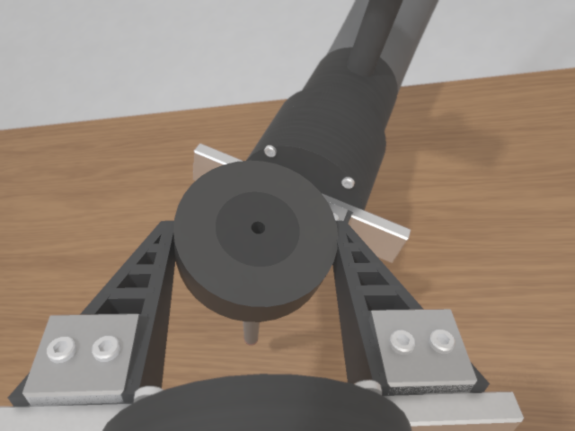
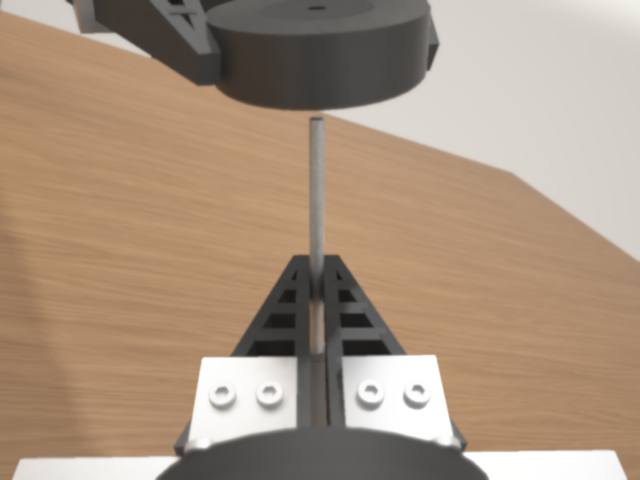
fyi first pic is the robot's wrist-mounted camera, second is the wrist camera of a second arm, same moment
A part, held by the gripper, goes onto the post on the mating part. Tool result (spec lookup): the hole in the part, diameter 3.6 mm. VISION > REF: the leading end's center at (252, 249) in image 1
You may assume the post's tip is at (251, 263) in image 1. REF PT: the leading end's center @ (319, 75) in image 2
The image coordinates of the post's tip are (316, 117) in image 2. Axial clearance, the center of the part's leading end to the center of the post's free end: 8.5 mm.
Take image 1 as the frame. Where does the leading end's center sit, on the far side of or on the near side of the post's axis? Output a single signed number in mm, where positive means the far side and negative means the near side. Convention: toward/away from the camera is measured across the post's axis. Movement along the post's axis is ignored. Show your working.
Image 1: leading end at (252, 249), post at (251, 263)
Image 2: leading end at (319, 75), post at (316, 117)
Let g be the gap along the axis, d the offset away from image 1's camera, and s the offset to the right in image 1
s ≈ 0.2 mm
In image 1 it looks 4.0 mm out along the axis: 0.28 g + 0.96 d = 4.0
In image 2 it looks 8.1 mm out along the axis: 0.98 g - 0.17 d - 0.08 s = 8.1
Solving: g = 8.6 mm, d = 1.7 mm
Final answer: 1.7

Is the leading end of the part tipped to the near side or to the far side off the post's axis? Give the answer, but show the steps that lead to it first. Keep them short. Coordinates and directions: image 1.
If it were straight, the part would be seen about 18° from end-on
It's seen about 26° from end-on
Its back end leans 26 - 18 = 8° to the far side, so its leading end points to the near side
Final answer: near side

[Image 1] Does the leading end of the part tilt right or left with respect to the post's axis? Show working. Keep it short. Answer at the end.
Leading end at (252, 249)
10 mm back along its center line: (256, 232)
If it were straight, that would be at (252, 236)
The difference has a component of 4.3 px right
At about 3.87 px/mm, that's 4.3 / 3.87 = 1.1 mm
Its back end leans asin(1.1 / 10) = 6° that way, so its leading end points left
Final answer: left

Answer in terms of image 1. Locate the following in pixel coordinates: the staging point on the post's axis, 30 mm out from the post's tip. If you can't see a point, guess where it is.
(251, 226)

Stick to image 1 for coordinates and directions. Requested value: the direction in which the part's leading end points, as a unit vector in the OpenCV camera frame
[-0.18, 0.49, 0.85]

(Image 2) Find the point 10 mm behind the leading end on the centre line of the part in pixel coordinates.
(317, 23)

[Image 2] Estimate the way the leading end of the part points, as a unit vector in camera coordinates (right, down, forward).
[0.04, 0.83, 0.55]

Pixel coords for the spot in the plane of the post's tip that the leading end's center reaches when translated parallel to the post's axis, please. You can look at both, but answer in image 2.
(319, 118)

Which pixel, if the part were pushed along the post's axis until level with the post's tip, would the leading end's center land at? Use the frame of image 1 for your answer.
(252, 258)

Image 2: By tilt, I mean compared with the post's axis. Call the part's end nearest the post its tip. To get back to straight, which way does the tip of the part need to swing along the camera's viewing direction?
Toward the camera

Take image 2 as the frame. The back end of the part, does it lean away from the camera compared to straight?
No
